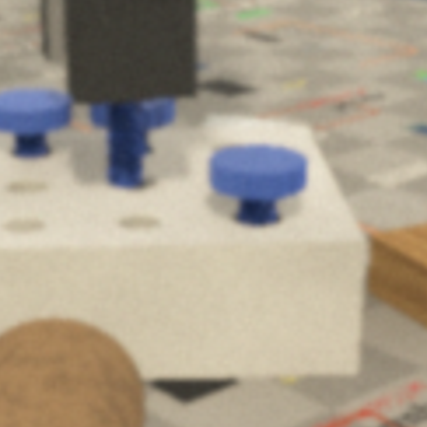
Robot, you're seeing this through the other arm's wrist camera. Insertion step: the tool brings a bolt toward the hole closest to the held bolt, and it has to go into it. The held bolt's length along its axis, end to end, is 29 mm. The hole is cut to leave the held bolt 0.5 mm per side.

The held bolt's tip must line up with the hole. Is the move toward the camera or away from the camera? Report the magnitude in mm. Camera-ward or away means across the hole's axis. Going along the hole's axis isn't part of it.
Unclear from this view: somewhere between 7.0 mm toward and 3.0 mm away. I'd look again from closer, or from another side.
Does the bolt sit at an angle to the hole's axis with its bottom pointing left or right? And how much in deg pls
0°
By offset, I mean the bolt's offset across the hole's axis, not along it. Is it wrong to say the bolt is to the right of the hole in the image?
Yes
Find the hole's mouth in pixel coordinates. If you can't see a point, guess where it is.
(136, 182)
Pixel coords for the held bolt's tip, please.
(125, 183)
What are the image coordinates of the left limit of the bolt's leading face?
(107, 183)
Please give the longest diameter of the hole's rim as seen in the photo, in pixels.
42 px
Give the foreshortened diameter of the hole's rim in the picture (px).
14 px
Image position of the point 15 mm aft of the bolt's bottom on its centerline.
(124, 114)
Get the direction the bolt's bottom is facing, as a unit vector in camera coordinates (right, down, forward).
[0.02, 0.92, 0.39]
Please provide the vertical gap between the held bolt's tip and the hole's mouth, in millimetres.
0.2 mm
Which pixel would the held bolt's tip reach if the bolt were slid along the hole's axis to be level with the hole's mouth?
(125, 183)
